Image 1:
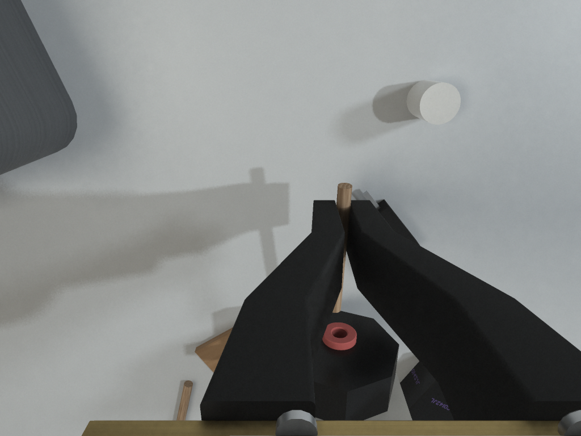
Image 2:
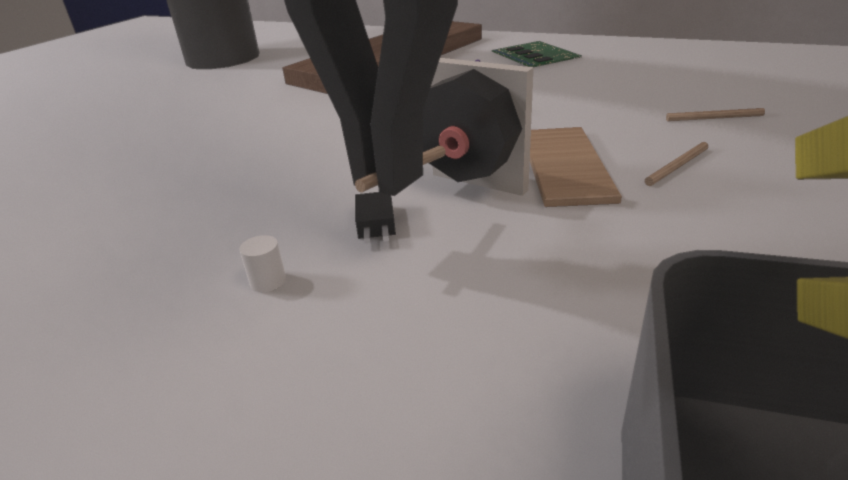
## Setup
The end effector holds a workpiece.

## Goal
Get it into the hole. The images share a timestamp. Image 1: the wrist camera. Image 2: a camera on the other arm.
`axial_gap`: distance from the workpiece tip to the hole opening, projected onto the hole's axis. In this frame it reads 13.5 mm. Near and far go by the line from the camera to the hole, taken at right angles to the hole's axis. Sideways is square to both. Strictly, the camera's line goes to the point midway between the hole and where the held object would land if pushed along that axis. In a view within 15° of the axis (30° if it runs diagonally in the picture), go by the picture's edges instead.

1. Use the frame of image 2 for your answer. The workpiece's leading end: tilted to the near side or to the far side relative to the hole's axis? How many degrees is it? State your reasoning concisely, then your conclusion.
Leading end at [440, 151]
50 mm back along its center line: [366, 183]
If it were straight, that would be at [368, 201]
The difference has a component of 8.1 px to the near side
At about 1.79 px/mm, that's 8.1 / 1.79 = 4.5 mm
Its back end leans asin(4.5 / 50) = 5° that way, so its leading end points to the far side
Final answer: Far side, 5°

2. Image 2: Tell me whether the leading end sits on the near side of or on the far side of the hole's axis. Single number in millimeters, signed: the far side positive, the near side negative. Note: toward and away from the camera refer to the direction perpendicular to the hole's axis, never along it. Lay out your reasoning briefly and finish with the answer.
Image 2: leading end at [440, 151], hole at [451, 144]
Image 1: leading end at [334, 308], hole at [339, 332]
Let g be the gap along the axis, d the offset away from image 2's camera, and s the offset downward in image 2
s ≈ -0.2 mm
In image 2 it looks 5.6 mm out along the axis: 0.63 g + 0.78 d = 5.6
In image 1 it looks -2.4 mm across the axis (right is positive): 0.68 d - 0.74 s = -2.4
Solving: g = 13.5 mm, d = -3.7 mm
Final answer: -3.7

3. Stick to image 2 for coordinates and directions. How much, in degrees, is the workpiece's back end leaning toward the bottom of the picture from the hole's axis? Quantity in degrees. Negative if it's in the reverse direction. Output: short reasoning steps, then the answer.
Leading end at [440, 151]
50 mm back along its center line: [366, 183]
If it were straight, that would be at [368, 201]
The difference has a component of 16.2 px toward the top of the picture
At about 2.74 px/mm, that's 16.2 / 2.74 = 5.9 mm
Its back end leans asin(5.9 / 50) = 7° that way, so its leading end points toward the bottom of the picture
Final answer: -7
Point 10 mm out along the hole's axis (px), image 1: [340, 312]
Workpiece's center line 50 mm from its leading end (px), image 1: [344, 196]
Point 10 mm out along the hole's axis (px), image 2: [439, 152]
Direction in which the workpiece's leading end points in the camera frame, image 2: [0.58, -0.36, 0.74]
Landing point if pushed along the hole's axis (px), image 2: [456, 139]
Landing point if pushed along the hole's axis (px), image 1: [333, 336]

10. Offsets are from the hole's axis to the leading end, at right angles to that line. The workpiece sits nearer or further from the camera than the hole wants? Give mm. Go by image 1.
Nearer, 2.9 mm.

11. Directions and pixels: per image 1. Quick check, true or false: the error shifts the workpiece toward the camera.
True
